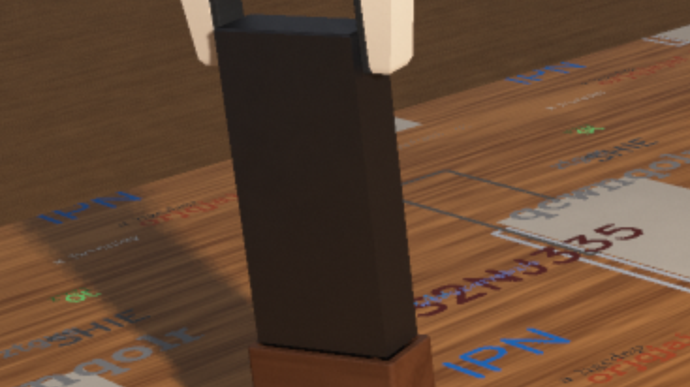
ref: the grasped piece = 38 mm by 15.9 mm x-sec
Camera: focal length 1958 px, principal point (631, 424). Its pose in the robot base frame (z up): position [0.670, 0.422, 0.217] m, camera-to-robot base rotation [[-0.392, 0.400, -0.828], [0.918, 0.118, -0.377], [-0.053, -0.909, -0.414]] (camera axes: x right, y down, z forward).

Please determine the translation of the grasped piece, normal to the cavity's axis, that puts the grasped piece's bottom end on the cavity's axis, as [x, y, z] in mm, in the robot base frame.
[-0.1, 0.0, 0.0]
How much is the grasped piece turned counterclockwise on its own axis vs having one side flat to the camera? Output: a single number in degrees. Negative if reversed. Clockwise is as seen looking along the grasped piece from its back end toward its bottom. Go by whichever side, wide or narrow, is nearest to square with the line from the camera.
-33
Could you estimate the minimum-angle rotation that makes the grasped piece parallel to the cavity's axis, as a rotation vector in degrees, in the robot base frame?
[0, 0, 0]
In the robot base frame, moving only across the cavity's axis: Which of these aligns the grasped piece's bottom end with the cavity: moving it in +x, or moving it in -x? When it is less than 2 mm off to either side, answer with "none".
none
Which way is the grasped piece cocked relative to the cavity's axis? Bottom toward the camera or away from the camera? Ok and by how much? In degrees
0°
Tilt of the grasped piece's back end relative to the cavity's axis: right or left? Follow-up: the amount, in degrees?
0°
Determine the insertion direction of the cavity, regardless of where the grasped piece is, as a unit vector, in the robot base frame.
[0.00, 0.00, -1.00]
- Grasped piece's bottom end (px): (338, 340)
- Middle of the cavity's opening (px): (338, 341)
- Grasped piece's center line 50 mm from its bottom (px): (314, 152)
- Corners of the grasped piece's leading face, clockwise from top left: (262, 343), (292, 323), (414, 337), (386, 358)
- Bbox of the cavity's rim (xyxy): [257, 322, 420, 361]
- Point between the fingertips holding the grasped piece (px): (305, 64)
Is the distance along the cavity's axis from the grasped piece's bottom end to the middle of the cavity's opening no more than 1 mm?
Yes
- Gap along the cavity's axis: 0.2 mm
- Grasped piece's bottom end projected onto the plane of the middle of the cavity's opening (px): (338, 341)
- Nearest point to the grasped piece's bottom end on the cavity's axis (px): (338, 340)
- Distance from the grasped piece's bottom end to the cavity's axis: 0.1 mm
